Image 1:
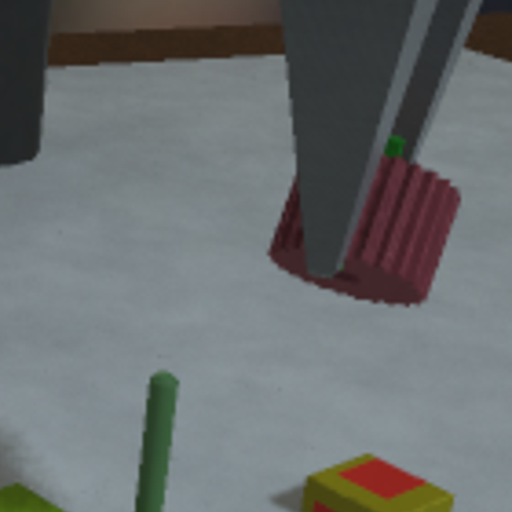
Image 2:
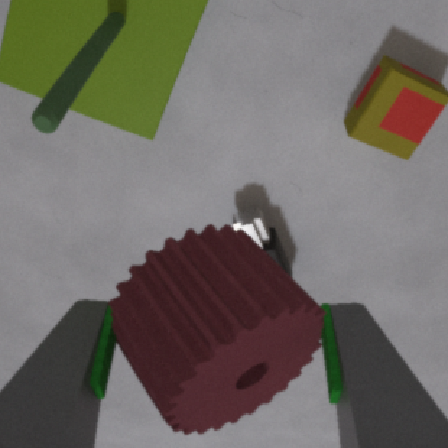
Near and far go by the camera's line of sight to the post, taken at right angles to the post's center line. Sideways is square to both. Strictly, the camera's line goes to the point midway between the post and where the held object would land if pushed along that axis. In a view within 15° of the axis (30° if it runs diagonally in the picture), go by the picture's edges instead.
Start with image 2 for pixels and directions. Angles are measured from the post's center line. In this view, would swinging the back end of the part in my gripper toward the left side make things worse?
No
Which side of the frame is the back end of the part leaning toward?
Right
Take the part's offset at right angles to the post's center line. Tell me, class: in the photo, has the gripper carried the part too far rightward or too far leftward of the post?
It has carried it too far rightward.
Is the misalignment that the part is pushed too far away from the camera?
Yes
